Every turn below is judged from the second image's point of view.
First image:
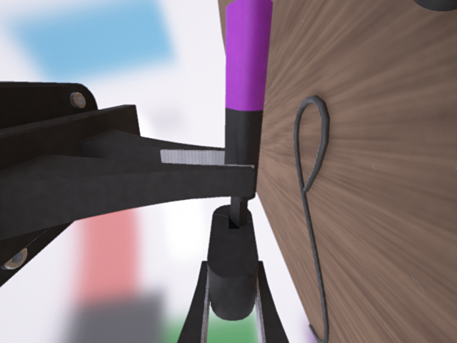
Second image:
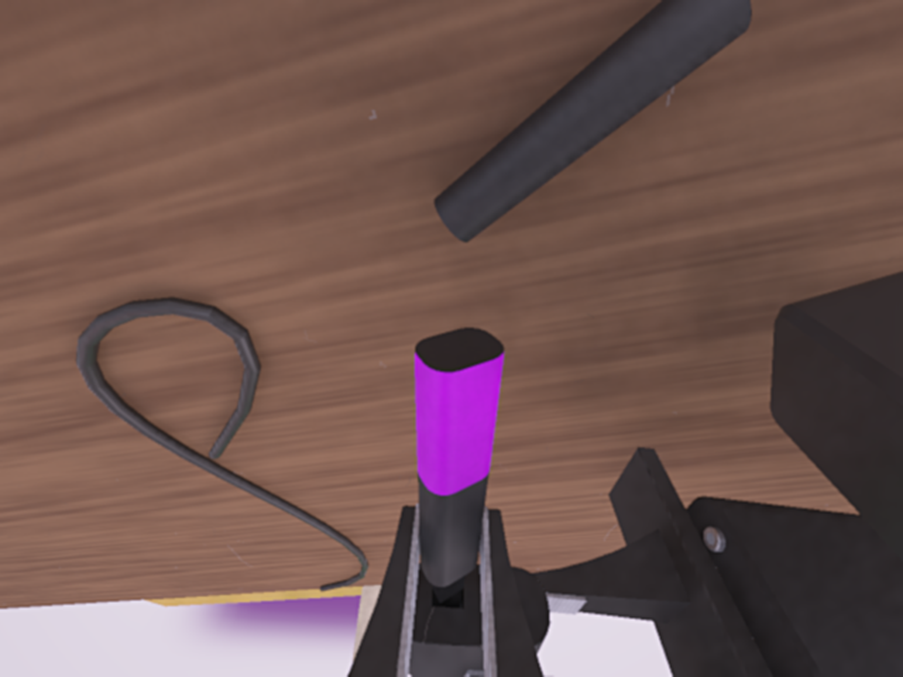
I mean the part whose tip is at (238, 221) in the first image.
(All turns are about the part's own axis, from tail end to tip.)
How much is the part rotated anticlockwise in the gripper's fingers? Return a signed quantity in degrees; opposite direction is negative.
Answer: +32
